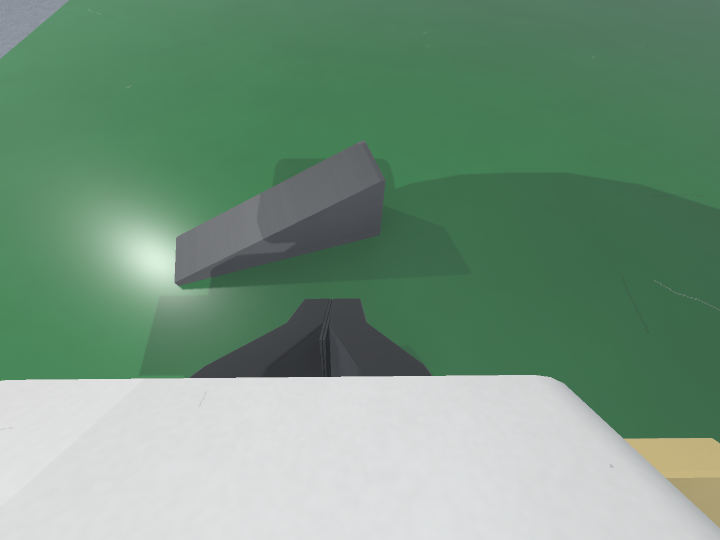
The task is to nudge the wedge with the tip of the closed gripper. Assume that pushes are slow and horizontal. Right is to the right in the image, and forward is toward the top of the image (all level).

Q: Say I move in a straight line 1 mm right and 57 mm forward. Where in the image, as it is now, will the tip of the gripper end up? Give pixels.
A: (340, 210)

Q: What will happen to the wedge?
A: It slides, and turns counterclockwise by about 20° (seen from above).
